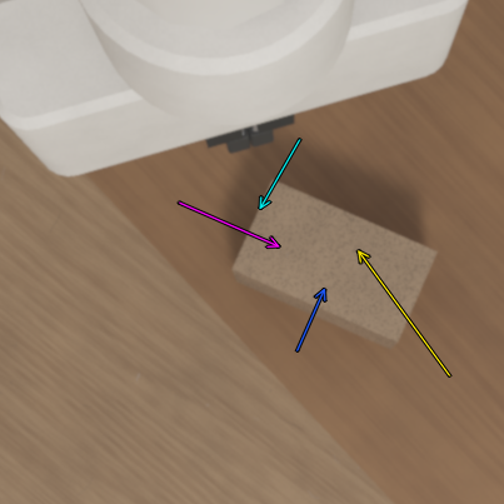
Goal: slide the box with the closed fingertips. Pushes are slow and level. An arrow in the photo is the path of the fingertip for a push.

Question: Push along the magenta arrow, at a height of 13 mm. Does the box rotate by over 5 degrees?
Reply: No
